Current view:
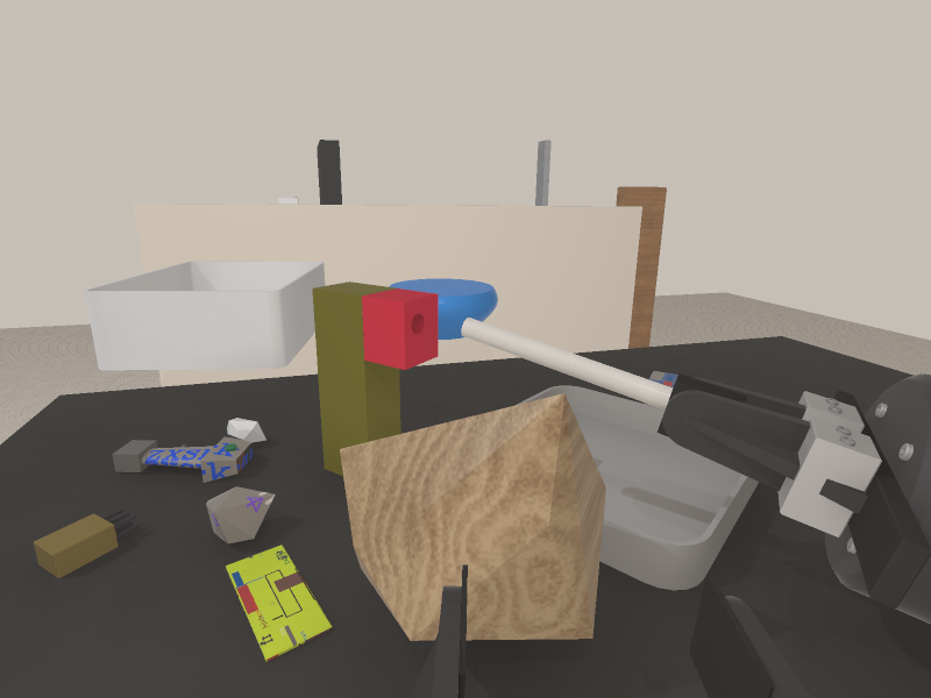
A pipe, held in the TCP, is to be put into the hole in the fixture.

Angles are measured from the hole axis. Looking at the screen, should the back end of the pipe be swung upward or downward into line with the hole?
upward
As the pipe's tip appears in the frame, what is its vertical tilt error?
Tip tilted up
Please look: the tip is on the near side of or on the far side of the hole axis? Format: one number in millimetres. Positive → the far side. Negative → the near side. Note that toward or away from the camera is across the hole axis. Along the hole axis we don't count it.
-1.3
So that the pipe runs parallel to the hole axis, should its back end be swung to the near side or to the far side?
near side
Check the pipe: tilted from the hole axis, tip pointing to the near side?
yes
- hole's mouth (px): [417, 324]
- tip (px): [466, 326]
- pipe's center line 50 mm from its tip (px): [572, 364]
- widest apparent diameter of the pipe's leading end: 20 px
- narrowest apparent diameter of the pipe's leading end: 8 px
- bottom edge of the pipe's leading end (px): [463, 336]
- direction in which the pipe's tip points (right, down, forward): [-0.86, -0.32, 0.39]
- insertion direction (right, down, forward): [-0.84, -0.16, 0.53]
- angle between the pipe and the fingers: 0°
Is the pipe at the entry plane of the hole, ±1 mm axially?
no
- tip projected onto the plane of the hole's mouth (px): [417, 318]
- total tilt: 12°
